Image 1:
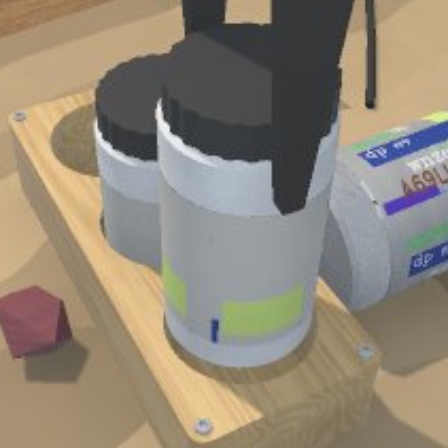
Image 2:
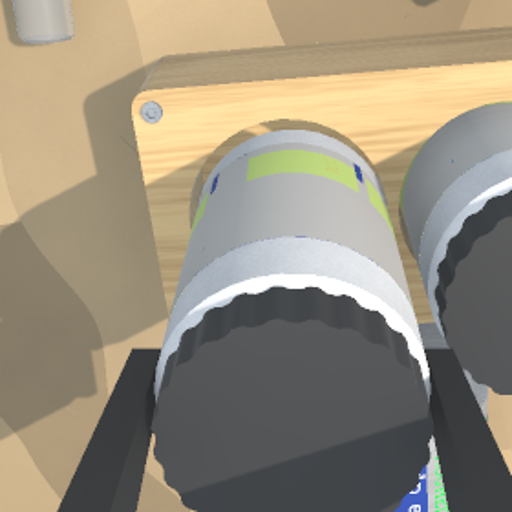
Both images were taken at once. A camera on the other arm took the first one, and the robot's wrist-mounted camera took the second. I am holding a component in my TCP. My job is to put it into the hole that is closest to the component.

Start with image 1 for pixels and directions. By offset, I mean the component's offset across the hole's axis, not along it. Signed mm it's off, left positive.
1.1 mm
